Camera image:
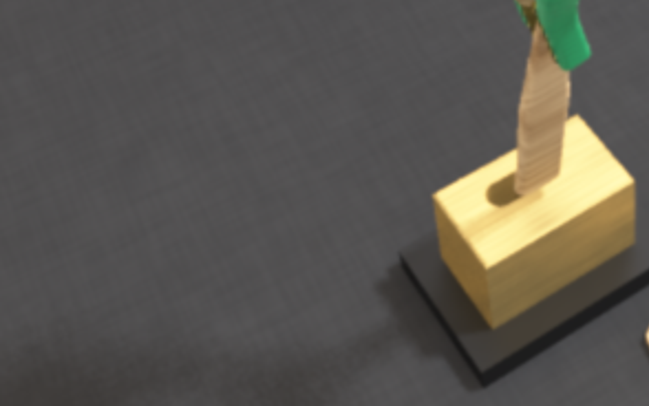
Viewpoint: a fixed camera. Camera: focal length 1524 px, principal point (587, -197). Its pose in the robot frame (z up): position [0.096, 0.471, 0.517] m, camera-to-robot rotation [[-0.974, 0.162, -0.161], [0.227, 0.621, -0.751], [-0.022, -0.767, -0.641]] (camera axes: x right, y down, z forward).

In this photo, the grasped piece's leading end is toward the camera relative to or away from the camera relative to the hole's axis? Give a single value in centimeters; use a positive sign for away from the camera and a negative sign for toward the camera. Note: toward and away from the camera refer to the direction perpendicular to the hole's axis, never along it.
-0.5

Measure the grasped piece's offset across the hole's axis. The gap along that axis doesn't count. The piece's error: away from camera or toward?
Toward the camera.

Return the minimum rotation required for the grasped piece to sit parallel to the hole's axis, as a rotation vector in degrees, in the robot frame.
[13, 2, 0]

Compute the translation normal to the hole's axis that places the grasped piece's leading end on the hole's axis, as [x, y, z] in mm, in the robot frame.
[7.1, -6.4, 0.0]

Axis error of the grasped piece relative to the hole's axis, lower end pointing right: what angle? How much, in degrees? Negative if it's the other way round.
-3

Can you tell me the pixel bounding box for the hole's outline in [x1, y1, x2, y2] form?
[484, 165, 543, 206]

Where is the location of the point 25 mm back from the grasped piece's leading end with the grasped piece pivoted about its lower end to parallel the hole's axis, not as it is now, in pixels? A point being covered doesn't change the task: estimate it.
(534, 137)

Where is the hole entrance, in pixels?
(514, 186)

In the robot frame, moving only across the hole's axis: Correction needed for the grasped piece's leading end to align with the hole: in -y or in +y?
-y

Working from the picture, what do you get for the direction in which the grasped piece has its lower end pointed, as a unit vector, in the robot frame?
[0.03, -0.23, -0.97]

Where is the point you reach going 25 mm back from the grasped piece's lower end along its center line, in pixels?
(540, 152)

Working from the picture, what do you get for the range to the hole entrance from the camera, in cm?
53.5 cm

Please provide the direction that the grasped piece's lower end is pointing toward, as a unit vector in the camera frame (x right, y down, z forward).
[-0.06, 0.61, 0.79]

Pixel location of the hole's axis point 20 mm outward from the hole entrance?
(511, 149)

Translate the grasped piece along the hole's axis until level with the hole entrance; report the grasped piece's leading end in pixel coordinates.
(538, 197)

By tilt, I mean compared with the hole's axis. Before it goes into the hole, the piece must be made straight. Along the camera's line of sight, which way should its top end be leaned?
Away from the camera

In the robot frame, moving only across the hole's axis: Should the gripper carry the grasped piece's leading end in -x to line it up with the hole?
no
